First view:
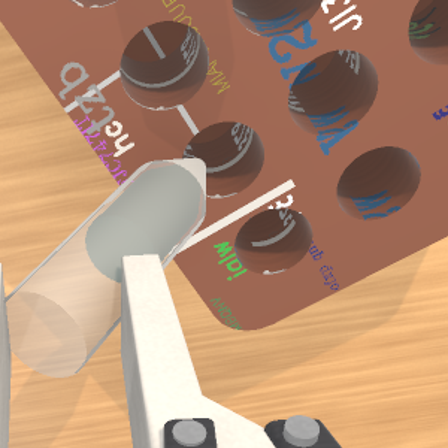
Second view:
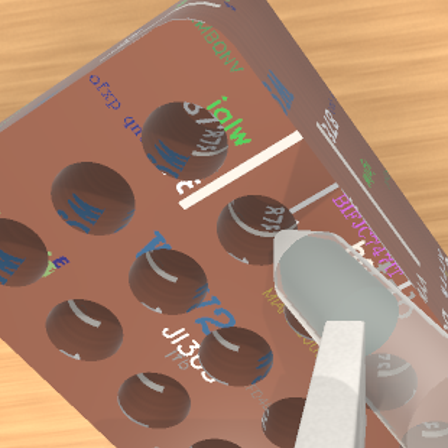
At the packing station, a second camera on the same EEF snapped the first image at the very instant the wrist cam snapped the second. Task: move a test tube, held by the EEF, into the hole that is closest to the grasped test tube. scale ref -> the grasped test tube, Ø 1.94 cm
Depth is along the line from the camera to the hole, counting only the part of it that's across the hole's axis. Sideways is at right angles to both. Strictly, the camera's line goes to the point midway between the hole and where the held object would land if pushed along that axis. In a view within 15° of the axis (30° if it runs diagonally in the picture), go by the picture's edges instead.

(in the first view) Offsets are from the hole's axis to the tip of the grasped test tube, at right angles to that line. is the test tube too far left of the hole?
yes

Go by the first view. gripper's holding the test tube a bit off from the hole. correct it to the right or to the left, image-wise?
to the right

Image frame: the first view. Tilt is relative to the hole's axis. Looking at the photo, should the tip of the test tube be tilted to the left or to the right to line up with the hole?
To the left.
